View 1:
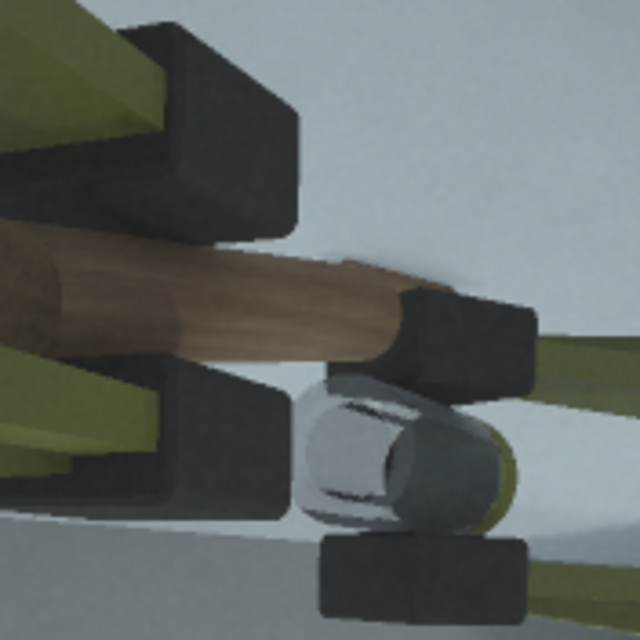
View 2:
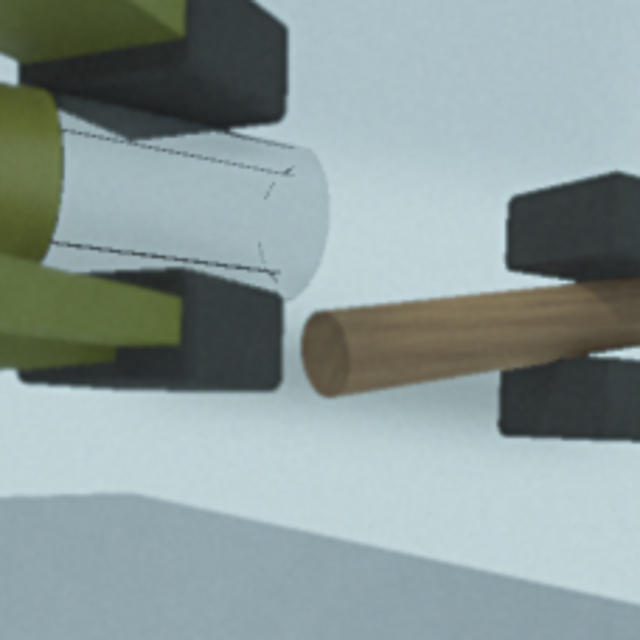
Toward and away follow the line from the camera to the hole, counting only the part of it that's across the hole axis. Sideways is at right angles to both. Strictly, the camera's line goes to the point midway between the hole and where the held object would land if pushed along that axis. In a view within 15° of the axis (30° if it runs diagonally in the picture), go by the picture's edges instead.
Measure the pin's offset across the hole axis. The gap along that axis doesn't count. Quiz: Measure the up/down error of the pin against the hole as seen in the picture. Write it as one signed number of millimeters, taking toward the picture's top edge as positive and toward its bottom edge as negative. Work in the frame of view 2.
-11 mm

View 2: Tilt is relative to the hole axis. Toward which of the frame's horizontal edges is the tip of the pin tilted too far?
Toward the bottom edge

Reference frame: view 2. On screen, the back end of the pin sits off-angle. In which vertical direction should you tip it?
Down

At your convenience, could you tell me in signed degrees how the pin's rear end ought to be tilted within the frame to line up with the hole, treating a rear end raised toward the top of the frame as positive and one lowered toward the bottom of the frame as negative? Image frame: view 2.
-10.3°

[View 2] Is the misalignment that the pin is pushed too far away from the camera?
No

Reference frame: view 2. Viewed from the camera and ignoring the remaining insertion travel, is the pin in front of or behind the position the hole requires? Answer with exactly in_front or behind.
in_front
